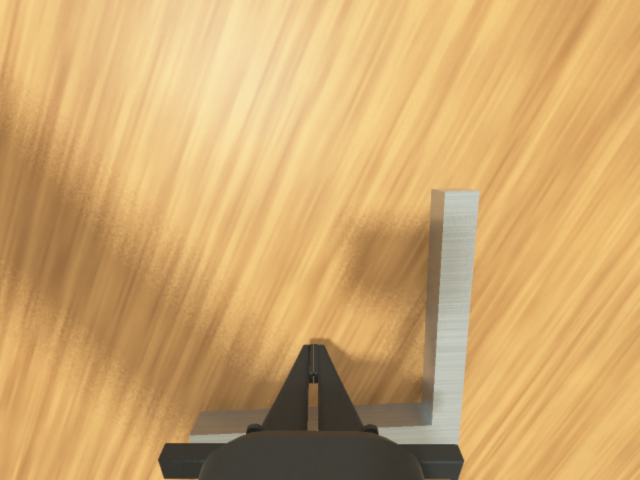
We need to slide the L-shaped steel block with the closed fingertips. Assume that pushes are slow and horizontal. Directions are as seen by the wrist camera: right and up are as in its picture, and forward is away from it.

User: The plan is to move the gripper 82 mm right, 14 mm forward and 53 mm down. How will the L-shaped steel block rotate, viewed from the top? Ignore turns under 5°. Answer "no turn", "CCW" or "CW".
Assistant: no turn
